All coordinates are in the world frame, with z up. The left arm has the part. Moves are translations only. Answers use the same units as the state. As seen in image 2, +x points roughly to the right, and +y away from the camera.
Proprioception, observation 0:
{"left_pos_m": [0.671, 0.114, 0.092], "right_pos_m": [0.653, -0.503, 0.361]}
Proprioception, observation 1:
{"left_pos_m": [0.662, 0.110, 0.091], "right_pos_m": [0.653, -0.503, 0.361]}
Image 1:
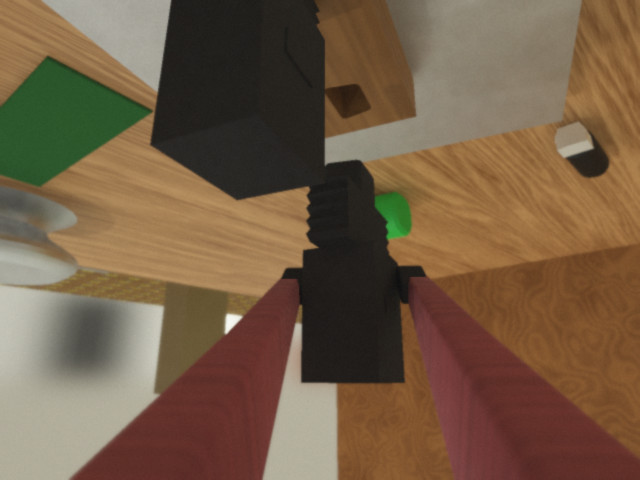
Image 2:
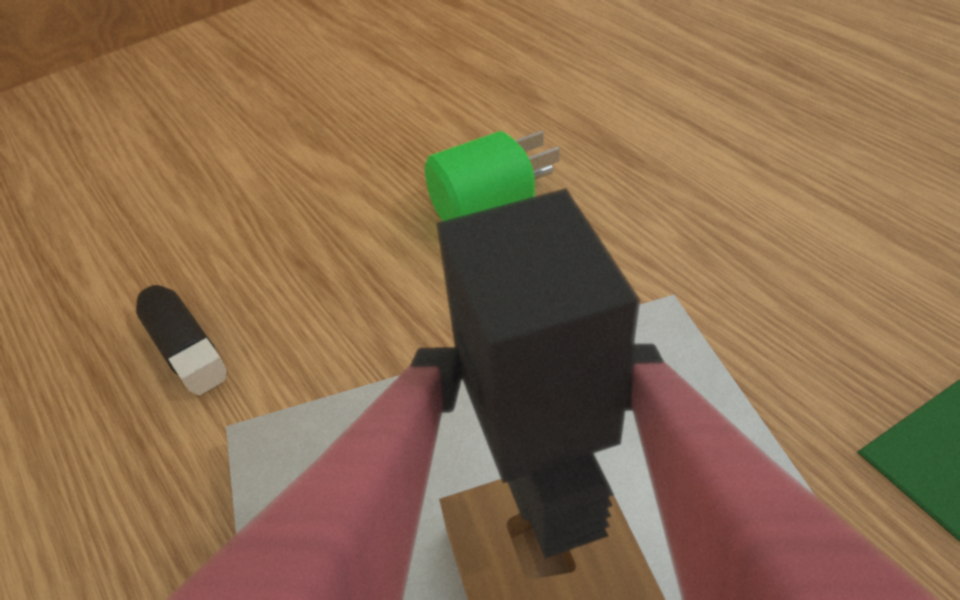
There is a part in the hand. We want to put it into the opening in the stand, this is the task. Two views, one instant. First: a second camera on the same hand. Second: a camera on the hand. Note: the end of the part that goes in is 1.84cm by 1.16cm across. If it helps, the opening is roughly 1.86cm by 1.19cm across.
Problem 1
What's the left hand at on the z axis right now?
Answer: 0.091 m
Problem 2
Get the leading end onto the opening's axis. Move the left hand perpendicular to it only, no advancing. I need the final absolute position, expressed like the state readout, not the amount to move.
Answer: [0.662, 0.110, 0.091]
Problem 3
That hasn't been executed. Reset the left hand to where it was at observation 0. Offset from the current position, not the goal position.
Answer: [0.009, 0.004, 0.001]
